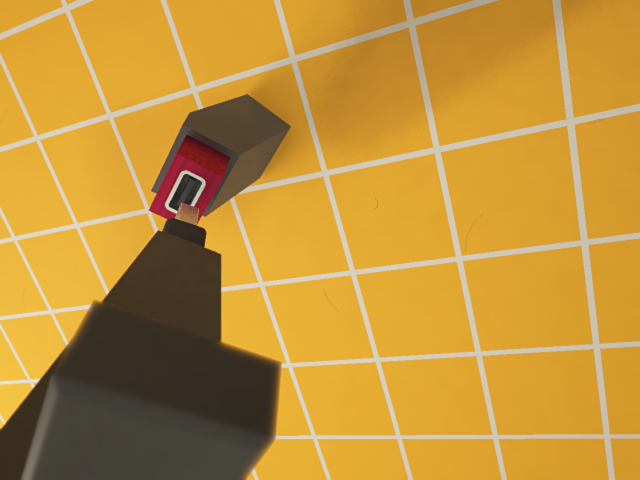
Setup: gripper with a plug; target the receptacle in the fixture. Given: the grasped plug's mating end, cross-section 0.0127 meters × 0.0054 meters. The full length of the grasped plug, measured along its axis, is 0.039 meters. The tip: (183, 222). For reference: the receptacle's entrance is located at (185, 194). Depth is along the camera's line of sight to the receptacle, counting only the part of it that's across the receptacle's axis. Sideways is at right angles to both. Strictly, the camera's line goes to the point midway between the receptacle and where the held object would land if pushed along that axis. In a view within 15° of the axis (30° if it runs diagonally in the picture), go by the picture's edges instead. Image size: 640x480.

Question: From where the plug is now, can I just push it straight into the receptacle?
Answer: No. Tilt the plug's tail end 6° to the left, pivoting on its tip. Twist it 5° clockwise, as seen from its tail end. Move the plug 3 mm to the left and 3 mm nearer to the camera. Then slide it straight in.

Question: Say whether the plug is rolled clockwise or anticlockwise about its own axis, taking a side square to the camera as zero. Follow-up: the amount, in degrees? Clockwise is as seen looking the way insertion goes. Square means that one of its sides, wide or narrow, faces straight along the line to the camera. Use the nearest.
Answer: 8° clockwise

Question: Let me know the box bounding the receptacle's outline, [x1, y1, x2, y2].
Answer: [167, 172, 203, 214]

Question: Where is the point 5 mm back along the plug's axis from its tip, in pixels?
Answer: (181, 232)

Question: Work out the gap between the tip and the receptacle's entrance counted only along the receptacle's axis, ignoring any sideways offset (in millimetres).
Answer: 9

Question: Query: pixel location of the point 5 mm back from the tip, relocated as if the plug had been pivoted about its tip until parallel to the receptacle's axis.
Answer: (179, 232)

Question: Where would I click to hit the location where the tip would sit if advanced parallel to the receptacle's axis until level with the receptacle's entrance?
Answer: (189, 206)
